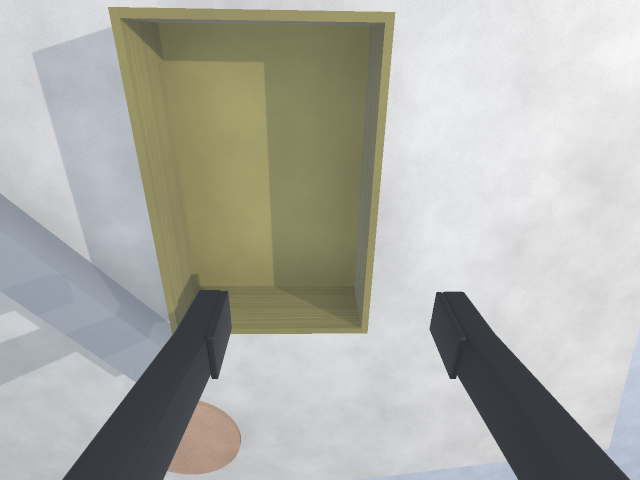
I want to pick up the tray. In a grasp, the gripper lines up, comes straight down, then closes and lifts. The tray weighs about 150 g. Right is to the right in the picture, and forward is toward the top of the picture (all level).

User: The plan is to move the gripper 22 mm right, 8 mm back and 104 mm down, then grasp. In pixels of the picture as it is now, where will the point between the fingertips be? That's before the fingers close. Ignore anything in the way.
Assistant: (357, 222)

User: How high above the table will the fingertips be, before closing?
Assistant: 9 mm

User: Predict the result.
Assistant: It's held firmly, and lifts cleanly.

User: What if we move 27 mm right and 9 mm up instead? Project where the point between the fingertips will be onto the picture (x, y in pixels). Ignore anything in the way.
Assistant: (403, 323)

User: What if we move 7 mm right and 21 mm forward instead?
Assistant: (350, 265)

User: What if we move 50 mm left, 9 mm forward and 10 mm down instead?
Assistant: (211, 280)

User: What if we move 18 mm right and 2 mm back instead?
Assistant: (376, 313)

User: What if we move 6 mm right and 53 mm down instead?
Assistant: (338, 248)

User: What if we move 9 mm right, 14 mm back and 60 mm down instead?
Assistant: (343, 265)

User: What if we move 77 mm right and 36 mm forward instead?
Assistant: (543, 227)

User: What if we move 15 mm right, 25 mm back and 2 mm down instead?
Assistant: (365, 352)
